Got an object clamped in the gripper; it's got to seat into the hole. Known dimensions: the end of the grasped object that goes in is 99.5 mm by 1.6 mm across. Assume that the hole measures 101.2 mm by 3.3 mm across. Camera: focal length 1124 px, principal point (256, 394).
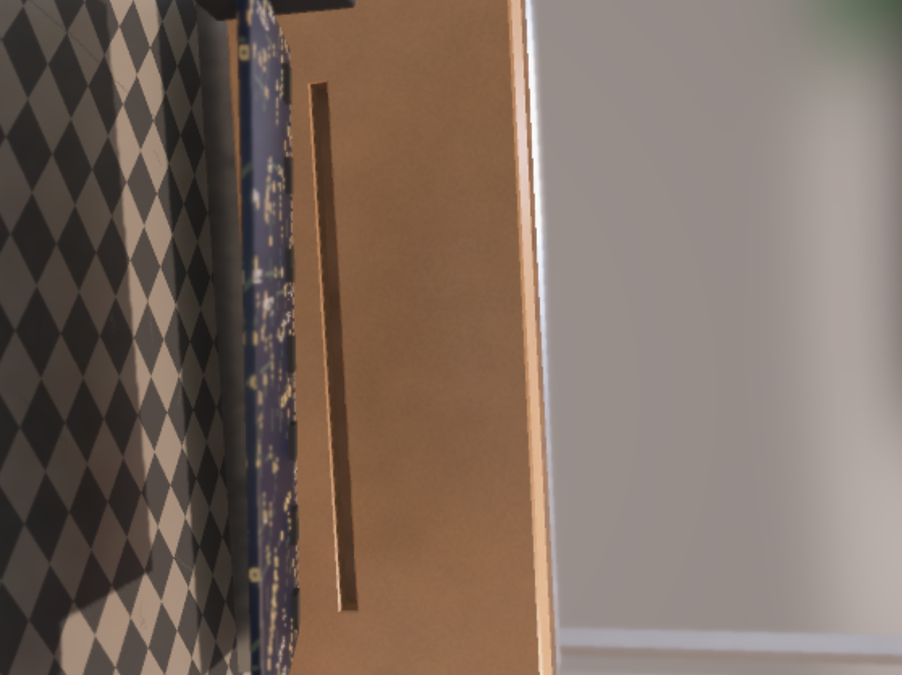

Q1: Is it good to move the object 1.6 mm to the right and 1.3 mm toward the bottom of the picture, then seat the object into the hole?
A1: No. Swing the object's back end 11 degrees to the left and 2 degrees toward the top of the picture, pivoting on its leading end. Roll it 3 degrees anticlockwise, as seen from its back end. Then make that move, and guide it straight in.

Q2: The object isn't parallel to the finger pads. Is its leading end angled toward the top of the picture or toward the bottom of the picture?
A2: Up
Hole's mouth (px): (333, 350)
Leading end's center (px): (290, 349)
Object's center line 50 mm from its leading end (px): (257, 381)
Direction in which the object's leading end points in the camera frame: [0.11, -0.12, 0.99]

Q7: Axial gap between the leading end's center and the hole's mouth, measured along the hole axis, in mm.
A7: Unclear from nearly end-on: roughly 9 to 32 mm. A look from the side would help.
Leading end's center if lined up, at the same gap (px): (299, 356)
